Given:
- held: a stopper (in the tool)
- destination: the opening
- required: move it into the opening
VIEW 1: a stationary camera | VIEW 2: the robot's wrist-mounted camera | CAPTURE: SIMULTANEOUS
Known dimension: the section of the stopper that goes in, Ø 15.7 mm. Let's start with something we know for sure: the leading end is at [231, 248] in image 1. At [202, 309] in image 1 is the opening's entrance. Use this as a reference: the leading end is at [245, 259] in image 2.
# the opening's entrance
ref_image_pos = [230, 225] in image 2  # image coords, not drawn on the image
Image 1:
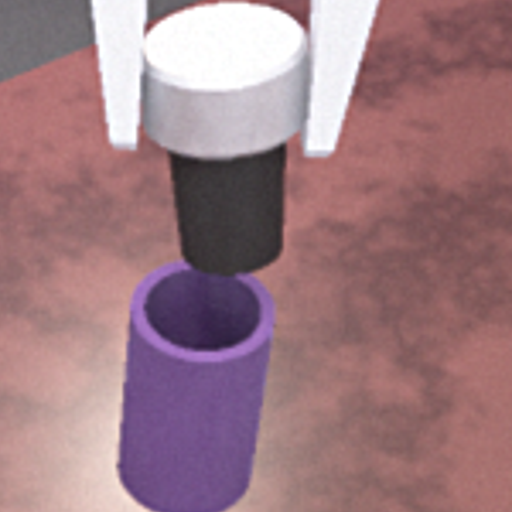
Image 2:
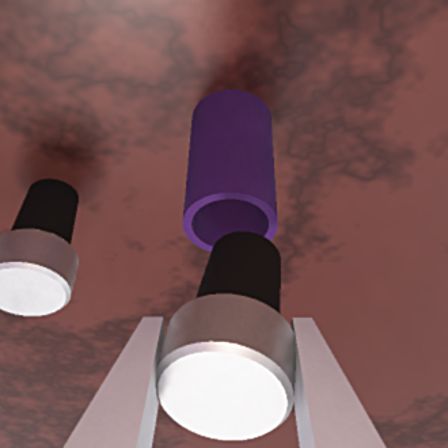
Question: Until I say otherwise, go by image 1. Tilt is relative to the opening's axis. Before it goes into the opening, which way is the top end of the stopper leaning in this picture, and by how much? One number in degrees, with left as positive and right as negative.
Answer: 8°

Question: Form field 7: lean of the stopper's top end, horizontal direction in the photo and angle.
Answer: Left, 8°

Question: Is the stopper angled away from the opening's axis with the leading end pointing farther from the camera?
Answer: No

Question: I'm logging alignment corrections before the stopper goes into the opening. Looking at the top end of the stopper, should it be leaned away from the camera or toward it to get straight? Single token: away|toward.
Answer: toward

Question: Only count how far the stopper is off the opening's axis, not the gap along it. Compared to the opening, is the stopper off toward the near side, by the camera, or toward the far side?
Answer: Toward the far side, 2.2 mm.

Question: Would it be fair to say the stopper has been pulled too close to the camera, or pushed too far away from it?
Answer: pushed
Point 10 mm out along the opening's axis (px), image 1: [208, 258]
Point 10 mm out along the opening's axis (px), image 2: [229, 264]
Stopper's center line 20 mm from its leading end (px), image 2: [232, 338]
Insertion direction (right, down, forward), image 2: [-0.01, -0.65, 0.76]
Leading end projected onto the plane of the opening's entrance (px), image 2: [245, 219]
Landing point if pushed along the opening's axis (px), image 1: [225, 300]
